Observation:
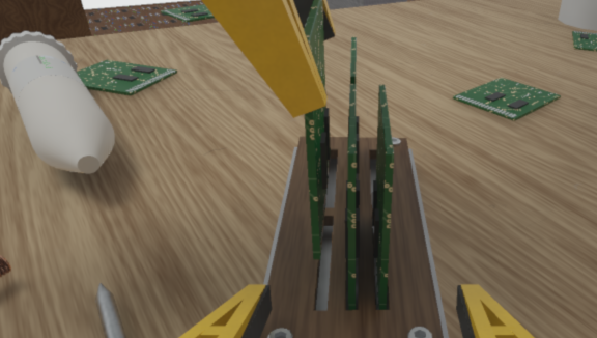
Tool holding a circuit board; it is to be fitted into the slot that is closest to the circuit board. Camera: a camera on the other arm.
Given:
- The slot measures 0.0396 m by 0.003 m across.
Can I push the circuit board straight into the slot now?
Yes. It's lined up and straight, so guide it straight in.
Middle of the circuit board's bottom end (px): (322, 211)
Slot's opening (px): (325, 256)
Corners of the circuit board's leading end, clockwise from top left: (323, 173), (328, 173), (320, 260), (313, 260)
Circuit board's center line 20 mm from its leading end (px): (318, 138)
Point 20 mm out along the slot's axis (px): (322, 193)
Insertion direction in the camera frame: [-0.04, 0.82, 0.57]
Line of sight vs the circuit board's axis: 56°
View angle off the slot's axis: 51°
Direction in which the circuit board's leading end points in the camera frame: [-0.04, 0.82, 0.57]
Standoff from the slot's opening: 1.50 cm
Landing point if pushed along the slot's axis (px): (323, 257)
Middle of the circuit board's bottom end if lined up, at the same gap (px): (323, 210)
